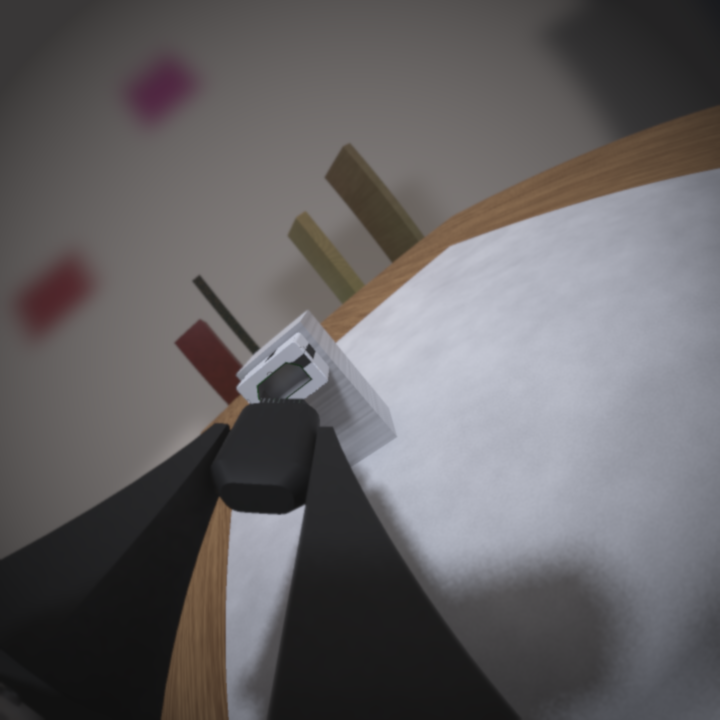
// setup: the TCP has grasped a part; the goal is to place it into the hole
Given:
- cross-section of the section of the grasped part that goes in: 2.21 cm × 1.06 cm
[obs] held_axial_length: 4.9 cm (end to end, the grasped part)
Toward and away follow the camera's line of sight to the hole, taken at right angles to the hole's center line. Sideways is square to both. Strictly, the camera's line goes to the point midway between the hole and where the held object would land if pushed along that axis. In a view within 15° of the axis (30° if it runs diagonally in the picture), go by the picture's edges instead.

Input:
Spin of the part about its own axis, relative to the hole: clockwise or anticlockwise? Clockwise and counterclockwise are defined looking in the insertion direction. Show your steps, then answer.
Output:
Across its tip, its midline runs from [255, 410] to [312, 411]
Matched to the hole, that would run from [262, 426] to [305, 394]
So it's rolled about 38° clockwise
Final answer: clockwise
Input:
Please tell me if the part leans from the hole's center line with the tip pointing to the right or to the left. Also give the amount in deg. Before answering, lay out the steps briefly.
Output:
Tip at [283, 411]
30 mm back along its center line: [269, 457]
If it were straight, that would be at [267, 456]
The difference has a component of 2.2 px to the right
At about 3.42 px/mm, that's 2.2 / 3.42 = 0.6 mm
Its back end leans asin(0.6 / 30) = 1° that way, so its tip points to the left
Final answer: 1° left
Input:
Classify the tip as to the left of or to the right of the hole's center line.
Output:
right
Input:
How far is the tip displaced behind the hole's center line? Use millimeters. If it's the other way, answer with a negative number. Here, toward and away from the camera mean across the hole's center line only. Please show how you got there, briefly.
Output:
Tip at [283, 411], hole at [280, 385]
Gap along the axis ≈ 10.9 mm
Pushed straight in, it lands at [288, 399]
Its miss has a component of 9.9 px away from the viewer
Scale that way ≈ 2.25 px/mm
Offset = 9.9 / 2.25 = 4.4 mm
Final answer: 4.4
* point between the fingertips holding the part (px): [274, 442]
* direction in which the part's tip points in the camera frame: [-0.06, -0.31, 0.95]
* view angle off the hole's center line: 25°
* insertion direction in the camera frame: [-0.04, -0.30, 0.95]
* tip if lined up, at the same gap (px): [275, 396]
